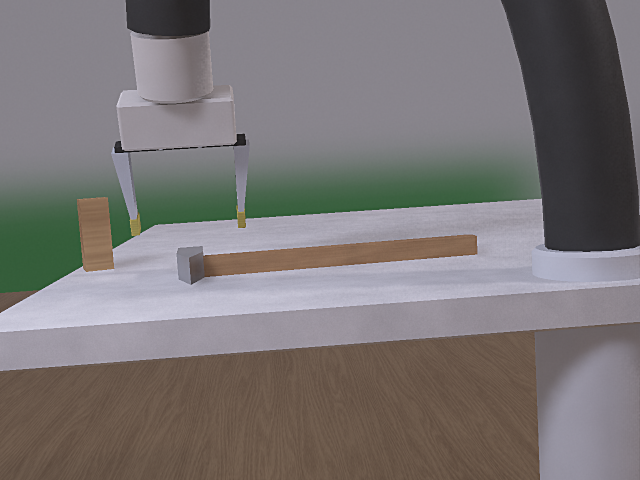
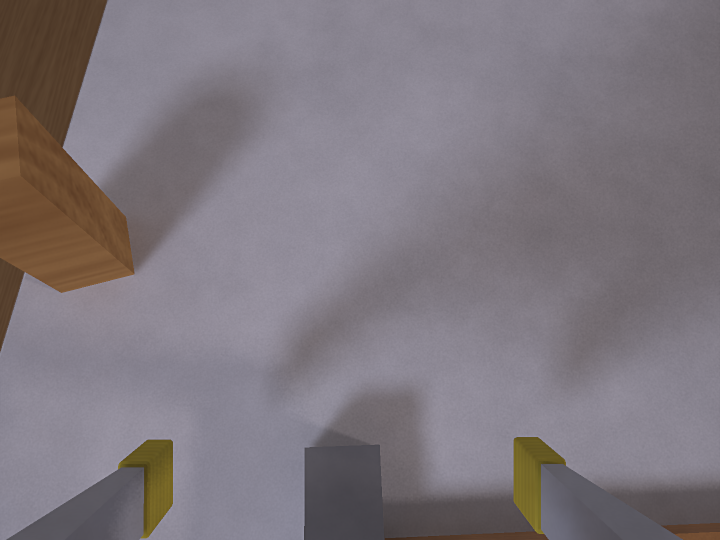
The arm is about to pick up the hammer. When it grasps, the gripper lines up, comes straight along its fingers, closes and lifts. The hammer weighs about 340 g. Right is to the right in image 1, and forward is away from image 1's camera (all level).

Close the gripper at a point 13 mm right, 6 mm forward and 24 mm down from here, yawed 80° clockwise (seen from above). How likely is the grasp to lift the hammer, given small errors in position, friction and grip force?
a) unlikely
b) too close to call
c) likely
a
